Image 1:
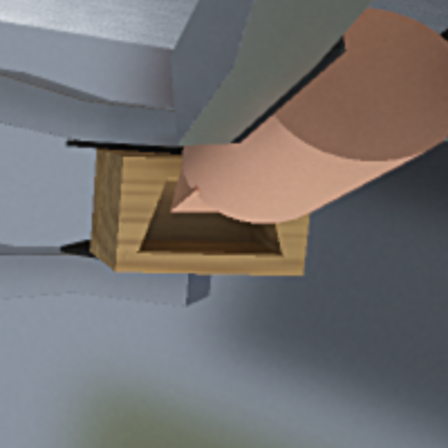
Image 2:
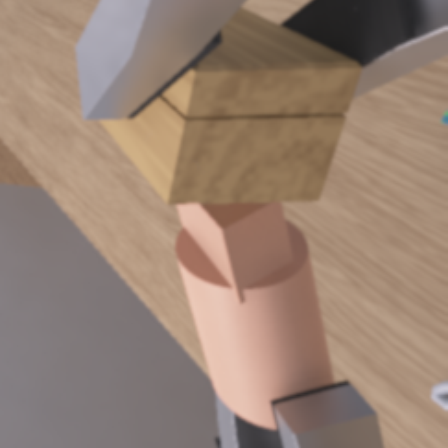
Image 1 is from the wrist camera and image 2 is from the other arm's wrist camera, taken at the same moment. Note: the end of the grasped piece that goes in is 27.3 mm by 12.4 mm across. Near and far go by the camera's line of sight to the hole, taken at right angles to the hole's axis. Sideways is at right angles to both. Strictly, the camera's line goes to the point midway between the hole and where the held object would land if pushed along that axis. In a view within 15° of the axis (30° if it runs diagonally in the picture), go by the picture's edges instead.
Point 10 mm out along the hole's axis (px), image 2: (179, 194)
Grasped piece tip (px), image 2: (223, 188)
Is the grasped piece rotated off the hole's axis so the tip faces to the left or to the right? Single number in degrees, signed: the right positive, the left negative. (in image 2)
-21
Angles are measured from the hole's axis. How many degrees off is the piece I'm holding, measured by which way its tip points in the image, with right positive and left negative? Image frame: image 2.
-21°
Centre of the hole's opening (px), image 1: (214, 217)
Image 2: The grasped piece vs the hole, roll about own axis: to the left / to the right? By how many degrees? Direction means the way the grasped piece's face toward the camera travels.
Left, 2 degrees
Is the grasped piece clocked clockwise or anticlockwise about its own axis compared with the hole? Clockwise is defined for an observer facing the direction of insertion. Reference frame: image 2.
Anticlockwise
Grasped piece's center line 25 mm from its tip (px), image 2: (247, 285)
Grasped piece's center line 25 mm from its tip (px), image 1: (284, 144)
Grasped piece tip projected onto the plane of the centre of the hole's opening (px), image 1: (216, 178)
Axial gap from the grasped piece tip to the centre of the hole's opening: 8.6 mm
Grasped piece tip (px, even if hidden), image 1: (233, 183)
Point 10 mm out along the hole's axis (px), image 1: (233, 224)
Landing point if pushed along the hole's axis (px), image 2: (233, 149)
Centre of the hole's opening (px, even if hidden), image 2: (189, 150)
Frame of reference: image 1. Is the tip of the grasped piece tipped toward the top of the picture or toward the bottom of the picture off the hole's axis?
Down
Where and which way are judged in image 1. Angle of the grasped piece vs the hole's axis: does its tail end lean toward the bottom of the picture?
No
